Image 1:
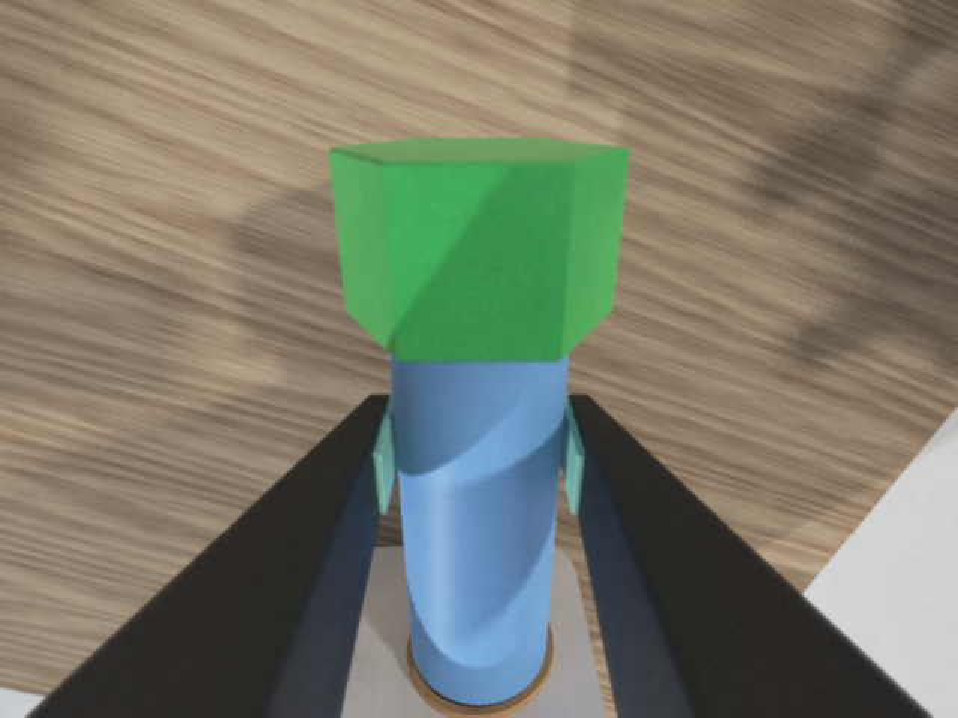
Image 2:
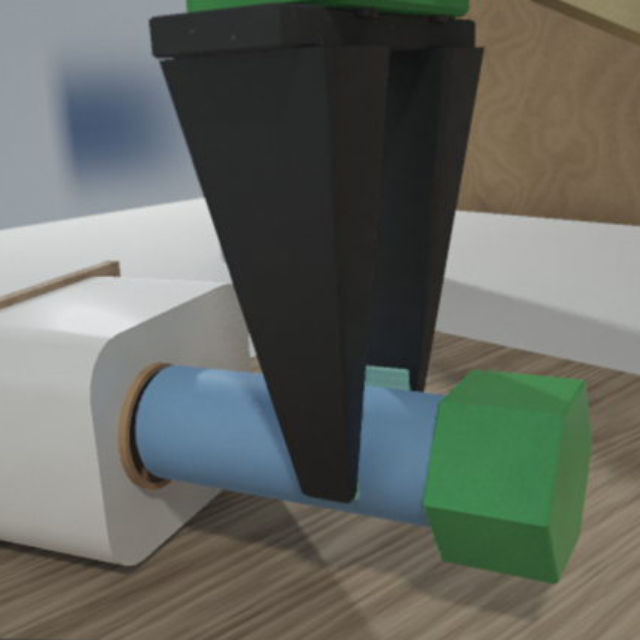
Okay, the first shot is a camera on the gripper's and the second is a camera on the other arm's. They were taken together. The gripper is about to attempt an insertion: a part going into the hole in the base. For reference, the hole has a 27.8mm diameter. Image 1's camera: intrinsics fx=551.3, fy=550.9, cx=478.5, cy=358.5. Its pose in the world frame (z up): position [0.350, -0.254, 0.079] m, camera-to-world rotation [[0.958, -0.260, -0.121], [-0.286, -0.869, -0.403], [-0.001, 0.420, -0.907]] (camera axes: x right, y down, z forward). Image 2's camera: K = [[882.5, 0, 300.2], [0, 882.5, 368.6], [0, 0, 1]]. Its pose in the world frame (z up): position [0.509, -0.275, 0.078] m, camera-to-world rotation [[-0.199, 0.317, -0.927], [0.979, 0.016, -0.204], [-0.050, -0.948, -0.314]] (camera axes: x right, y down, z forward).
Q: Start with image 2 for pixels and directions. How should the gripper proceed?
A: Swing the part's tail end 4 degrees away from the camera, pivoting on its leading end. Move the part 1.5 mm down in the image and 0.6 mm away from the camera. Then push it straight in.
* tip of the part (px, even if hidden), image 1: (478, 644)
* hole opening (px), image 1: (479, 641)
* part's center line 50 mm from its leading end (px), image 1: (478, 443)
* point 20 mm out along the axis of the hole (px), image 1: (472, 570)
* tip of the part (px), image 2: (165, 420)
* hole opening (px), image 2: (162, 426)
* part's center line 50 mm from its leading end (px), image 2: (352, 448)
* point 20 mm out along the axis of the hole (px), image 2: (234, 435)
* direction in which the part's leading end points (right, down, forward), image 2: [-0.88, -0.09, 0.47]
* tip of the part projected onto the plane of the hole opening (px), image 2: (162, 420)
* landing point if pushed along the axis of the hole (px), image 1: (479, 648)
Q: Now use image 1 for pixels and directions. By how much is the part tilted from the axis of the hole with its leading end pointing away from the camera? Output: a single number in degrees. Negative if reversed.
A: 1
